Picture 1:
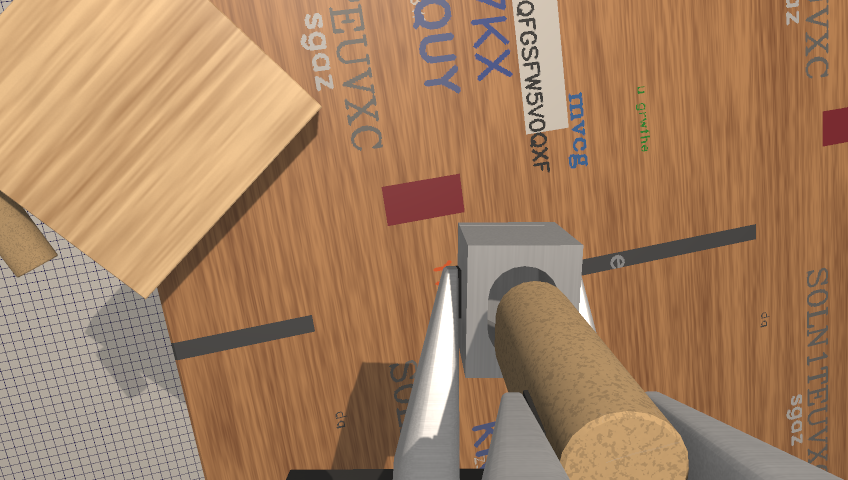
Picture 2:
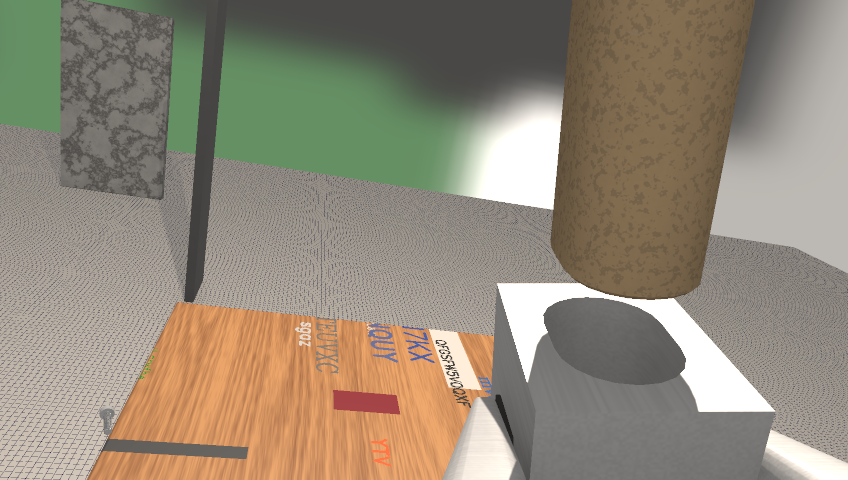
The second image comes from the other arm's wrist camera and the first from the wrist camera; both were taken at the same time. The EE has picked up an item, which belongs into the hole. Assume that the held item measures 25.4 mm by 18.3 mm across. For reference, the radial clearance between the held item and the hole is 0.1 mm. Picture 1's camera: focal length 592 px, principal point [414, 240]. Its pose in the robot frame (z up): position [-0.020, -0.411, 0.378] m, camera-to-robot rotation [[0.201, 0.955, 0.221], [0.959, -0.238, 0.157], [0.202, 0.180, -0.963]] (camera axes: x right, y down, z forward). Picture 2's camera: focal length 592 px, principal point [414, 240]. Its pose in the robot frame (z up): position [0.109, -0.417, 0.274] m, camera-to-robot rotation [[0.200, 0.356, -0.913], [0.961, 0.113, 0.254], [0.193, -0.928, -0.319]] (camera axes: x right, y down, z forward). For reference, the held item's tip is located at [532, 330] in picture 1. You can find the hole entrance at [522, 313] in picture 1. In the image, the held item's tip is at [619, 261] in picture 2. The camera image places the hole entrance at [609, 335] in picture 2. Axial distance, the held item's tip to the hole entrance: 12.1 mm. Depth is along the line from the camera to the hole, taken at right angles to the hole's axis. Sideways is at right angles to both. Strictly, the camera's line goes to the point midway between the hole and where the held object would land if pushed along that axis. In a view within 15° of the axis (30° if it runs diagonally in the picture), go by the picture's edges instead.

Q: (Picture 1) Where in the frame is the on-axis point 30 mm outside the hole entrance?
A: [549, 361]
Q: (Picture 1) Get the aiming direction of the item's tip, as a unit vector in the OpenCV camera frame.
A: [-0.01, -0.22, 0.97]
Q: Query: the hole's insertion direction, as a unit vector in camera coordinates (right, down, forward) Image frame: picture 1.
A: [-0.01, -0.22, 0.97]
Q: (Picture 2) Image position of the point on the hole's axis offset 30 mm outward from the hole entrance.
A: [636, 138]
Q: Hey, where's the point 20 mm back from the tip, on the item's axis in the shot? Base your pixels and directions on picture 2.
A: [638, 122]
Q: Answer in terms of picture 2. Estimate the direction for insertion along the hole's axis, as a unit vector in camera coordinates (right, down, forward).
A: [0.00, 0.93, 0.36]
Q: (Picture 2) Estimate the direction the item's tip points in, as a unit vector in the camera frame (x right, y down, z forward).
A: [0.00, 0.93, 0.36]
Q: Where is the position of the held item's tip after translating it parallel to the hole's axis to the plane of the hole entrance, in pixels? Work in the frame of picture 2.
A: [609, 335]
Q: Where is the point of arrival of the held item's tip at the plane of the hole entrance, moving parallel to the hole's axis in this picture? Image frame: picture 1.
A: [522, 313]
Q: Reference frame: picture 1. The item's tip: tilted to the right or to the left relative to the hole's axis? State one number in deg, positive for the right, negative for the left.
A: 0
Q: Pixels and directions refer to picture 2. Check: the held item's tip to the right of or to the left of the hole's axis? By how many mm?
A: 0.0 mm
